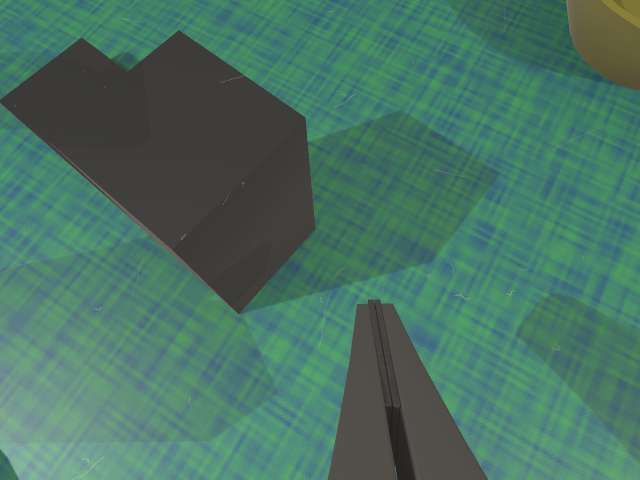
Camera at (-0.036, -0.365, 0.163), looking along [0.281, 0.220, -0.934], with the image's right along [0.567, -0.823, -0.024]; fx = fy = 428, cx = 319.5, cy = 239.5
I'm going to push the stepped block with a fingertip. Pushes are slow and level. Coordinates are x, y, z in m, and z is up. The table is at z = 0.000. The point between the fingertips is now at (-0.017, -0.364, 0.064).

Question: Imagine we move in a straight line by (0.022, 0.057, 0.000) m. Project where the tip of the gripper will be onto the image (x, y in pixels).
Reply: (238, 140)

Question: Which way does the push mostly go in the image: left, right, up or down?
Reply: up

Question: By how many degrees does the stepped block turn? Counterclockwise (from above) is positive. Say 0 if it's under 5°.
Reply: 7

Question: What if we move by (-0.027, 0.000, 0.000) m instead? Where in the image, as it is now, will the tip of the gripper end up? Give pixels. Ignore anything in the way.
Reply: (304, 434)

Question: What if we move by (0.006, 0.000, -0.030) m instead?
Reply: (375, 325)

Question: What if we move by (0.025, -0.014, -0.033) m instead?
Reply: (443, 303)

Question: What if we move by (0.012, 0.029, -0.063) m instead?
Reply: (309, 285)

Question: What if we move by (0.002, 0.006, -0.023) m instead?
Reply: (350, 322)

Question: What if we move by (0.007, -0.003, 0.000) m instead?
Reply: (397, 309)

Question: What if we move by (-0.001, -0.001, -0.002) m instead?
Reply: (371, 335)

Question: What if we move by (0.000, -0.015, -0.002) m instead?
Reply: (427, 365)
